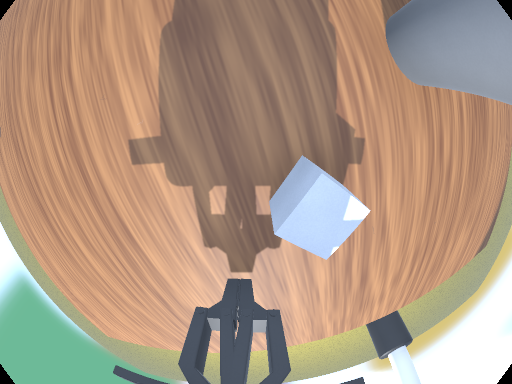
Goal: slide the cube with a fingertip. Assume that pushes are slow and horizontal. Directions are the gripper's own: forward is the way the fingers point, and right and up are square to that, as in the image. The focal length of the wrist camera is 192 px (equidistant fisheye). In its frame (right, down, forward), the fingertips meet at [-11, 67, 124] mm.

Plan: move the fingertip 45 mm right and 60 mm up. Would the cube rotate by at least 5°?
Yes.

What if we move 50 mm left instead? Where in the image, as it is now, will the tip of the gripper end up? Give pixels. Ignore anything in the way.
[174, 281]
